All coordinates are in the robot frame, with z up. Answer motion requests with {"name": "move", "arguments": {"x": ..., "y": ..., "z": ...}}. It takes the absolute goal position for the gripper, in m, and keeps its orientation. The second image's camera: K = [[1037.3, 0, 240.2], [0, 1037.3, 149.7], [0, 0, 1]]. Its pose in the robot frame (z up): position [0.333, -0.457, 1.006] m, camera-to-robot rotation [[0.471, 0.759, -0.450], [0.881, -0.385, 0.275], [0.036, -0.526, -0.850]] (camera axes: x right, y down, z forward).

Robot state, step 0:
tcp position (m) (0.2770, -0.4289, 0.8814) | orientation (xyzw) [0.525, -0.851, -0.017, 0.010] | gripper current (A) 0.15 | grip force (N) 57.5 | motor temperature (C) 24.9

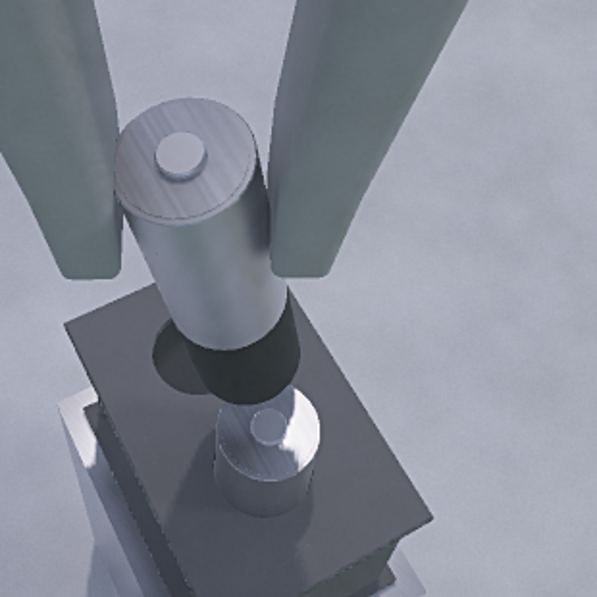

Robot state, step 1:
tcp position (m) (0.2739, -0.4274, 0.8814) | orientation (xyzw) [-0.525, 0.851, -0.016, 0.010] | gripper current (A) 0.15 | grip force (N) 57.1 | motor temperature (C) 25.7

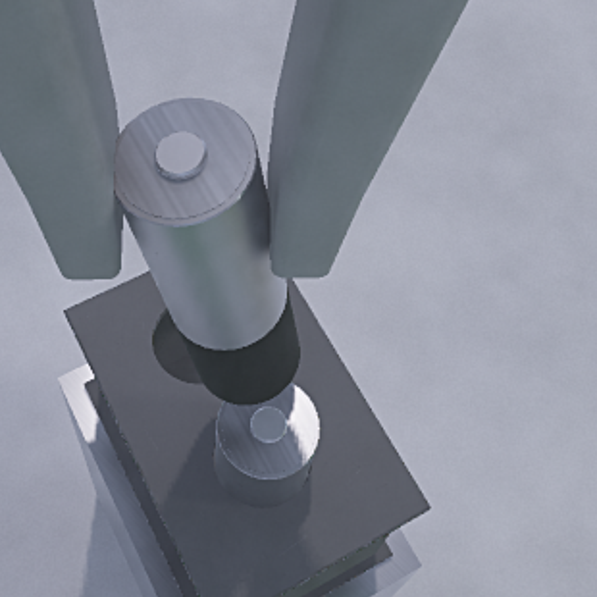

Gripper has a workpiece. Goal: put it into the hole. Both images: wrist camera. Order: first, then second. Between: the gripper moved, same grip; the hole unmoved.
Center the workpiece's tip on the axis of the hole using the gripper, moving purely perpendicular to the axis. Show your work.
Now at (0.2739, -0.4274, 0.8814)
Move by (-0.0165, -0.0011, 0.0000)
x: 0.2739 - 0.0165 = 0.2574
y: -0.4274 - 0.0011 = -0.4285
z: 0.8814 + 0.0000 = 0.8814
So: {"name": "move", "arguments": {"x": 0.2574, "y": -0.4285, "z": 0.8814}}
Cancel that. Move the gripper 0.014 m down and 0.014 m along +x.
{"name": "move", "arguments": {"x": 0.2879, "y": -0.4274, "z": 0.8674}}
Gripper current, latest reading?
0.15 A
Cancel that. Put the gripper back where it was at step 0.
{"name": "move", "arguments": {"x": 0.2770, "y": -0.4289, "z": 0.8814}}
